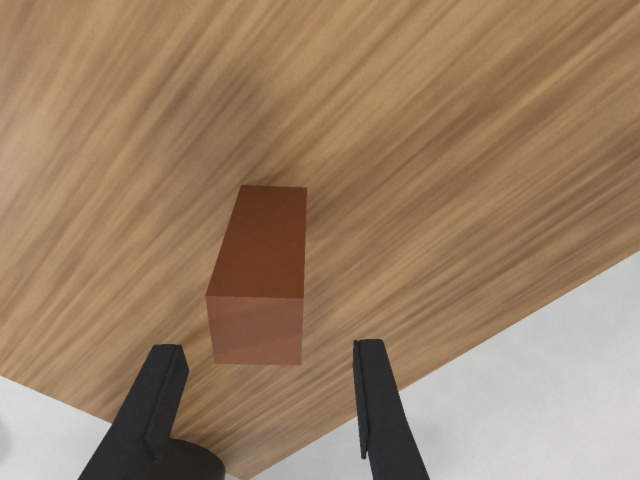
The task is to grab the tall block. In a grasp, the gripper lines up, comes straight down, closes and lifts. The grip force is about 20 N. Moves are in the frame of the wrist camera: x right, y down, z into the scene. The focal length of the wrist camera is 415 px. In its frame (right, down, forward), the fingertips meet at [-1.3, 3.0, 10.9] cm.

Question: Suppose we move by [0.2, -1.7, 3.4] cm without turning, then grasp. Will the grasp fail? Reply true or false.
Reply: false

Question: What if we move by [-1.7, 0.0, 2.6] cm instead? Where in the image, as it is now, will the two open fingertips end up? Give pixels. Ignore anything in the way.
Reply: [157, 335] and [293, 331]

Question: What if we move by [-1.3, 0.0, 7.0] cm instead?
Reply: [209, 311] and [310, 308]

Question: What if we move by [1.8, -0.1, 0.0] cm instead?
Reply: [253, 351] and [420, 347]

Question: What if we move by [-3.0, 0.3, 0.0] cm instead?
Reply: [73, 369] and [240, 365]
